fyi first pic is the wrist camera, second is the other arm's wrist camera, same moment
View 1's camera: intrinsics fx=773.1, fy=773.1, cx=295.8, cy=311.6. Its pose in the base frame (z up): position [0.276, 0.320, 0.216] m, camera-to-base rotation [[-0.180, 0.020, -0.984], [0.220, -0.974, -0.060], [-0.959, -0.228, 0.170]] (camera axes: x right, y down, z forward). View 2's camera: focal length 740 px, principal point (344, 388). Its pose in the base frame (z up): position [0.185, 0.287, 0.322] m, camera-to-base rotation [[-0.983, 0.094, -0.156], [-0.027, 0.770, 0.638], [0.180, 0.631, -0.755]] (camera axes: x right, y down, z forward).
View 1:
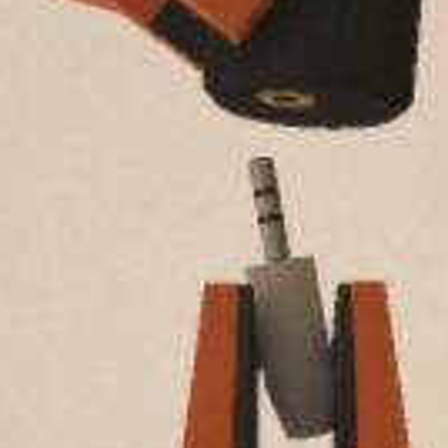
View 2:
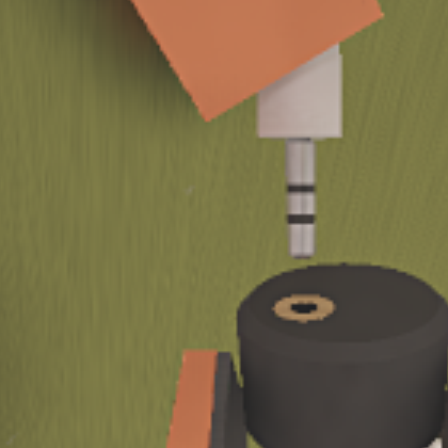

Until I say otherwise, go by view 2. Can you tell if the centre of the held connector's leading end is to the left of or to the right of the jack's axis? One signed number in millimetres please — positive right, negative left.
-0.1
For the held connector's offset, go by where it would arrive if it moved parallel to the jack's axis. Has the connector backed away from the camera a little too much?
No
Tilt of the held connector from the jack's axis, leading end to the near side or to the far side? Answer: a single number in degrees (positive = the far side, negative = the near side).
-14
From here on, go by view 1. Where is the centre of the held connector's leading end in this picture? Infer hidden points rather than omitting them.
(260, 158)
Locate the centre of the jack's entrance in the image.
(285, 98)
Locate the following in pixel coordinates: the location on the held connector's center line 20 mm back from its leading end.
(286, 306)
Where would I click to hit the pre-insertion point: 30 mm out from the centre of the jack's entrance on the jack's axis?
(269, 323)
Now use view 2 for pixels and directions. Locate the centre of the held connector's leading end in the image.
(301, 257)
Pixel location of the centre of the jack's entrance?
(303, 307)
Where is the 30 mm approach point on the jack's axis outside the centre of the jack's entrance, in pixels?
(296, 61)
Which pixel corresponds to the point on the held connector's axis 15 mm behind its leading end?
(299, 128)
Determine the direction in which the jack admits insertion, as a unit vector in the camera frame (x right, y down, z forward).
[0.00, 0.86, 0.52]
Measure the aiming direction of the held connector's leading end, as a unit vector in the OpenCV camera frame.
[0.00, 0.96, 0.29]
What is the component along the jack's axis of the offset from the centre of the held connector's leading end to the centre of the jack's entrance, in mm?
8.1 mm
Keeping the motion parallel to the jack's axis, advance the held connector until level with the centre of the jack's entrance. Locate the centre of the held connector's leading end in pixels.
(303, 317)
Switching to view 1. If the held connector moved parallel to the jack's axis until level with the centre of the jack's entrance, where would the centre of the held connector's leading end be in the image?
(264, 97)
